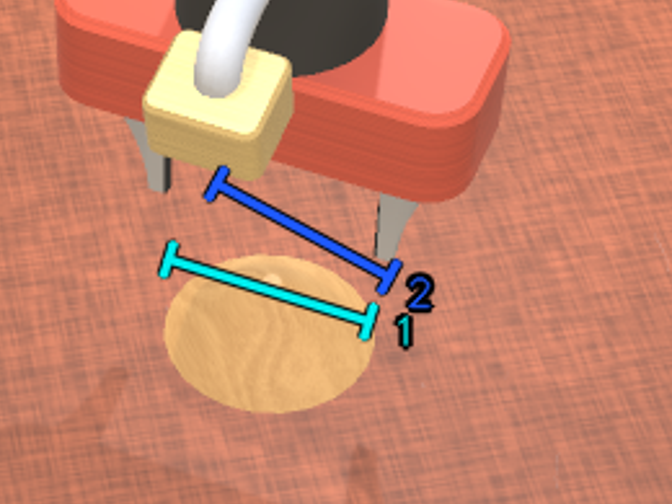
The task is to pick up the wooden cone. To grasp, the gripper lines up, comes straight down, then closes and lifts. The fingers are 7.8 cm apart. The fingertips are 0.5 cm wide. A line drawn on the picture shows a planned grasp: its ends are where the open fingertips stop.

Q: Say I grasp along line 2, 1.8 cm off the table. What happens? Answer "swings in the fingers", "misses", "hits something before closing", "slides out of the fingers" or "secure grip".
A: misses
